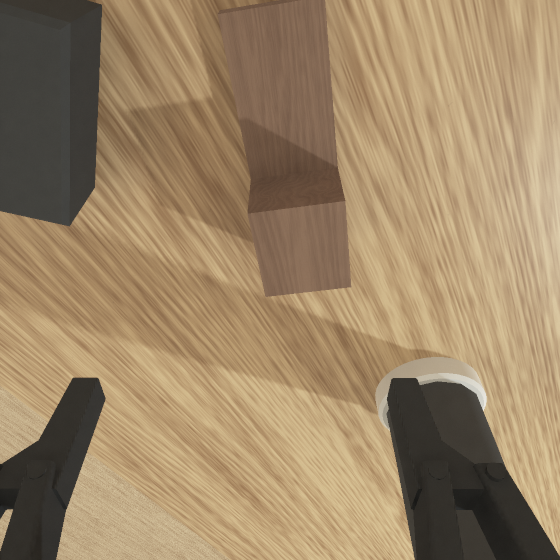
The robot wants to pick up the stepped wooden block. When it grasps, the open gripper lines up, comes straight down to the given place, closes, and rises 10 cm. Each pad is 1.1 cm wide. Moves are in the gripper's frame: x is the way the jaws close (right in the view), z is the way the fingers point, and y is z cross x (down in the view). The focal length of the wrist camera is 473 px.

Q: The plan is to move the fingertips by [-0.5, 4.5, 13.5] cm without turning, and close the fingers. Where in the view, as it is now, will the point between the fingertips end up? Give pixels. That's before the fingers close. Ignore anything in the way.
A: [252, 257]

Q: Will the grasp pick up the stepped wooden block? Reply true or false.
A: false

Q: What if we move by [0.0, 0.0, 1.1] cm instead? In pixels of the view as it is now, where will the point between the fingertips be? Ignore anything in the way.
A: [247, 363]

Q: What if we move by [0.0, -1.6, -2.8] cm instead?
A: [237, 436]

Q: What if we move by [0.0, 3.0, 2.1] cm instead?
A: [252, 396]
